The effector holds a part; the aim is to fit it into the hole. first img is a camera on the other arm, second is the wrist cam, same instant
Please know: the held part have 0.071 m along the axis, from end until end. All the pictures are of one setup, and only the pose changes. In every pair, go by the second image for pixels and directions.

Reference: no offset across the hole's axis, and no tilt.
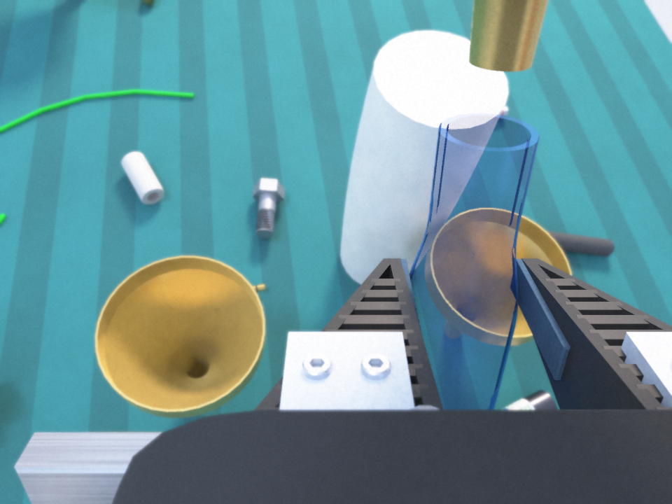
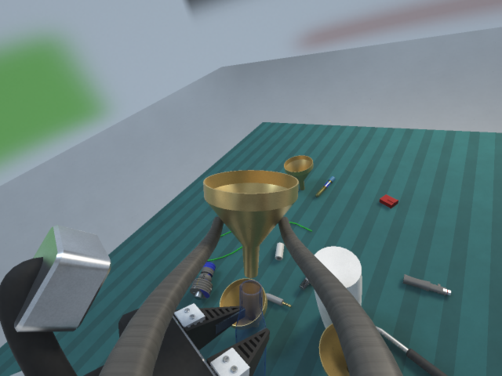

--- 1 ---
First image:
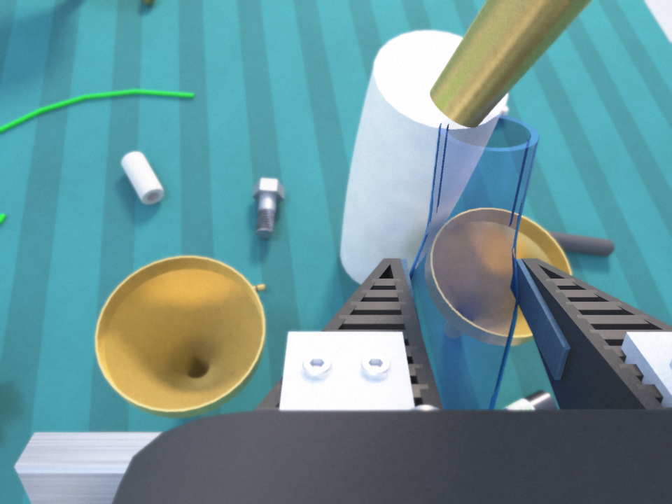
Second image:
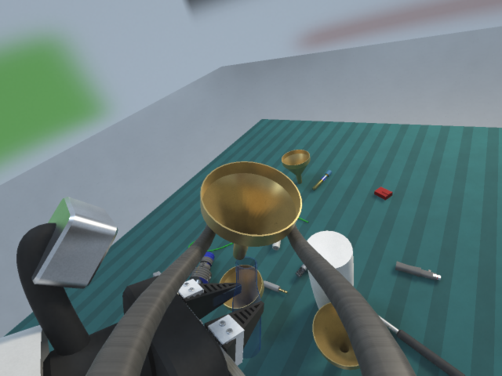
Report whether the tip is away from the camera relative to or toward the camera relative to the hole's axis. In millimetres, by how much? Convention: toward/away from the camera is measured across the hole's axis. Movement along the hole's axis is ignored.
Away, 4.1 mm
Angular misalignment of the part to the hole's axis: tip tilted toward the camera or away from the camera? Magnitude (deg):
Away, 28 degrees
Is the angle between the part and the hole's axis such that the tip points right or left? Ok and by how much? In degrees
Left, 7 degrees
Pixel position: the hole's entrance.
[246, 262]
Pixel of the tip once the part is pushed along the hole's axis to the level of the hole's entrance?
[239, 259]
